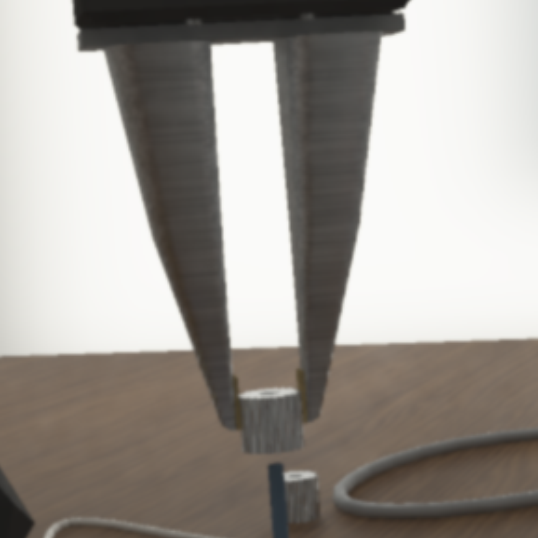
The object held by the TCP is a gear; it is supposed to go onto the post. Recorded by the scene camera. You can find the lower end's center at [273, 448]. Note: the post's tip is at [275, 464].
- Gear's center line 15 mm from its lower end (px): [269, 400]
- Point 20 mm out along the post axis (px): [270, 400]
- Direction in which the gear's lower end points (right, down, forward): [0.07, 1.00, 0.06]
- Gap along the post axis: 4.2 mm
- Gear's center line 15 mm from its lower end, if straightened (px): [269, 400]
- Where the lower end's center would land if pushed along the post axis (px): [274, 461]
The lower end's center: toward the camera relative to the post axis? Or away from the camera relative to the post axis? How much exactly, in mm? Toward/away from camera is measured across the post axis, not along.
Can't tell exactly from this view: somewhere between 4.0 mm toward and 10.0 mm away. A closer look or another angle would help.
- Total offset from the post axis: 3.9 mm
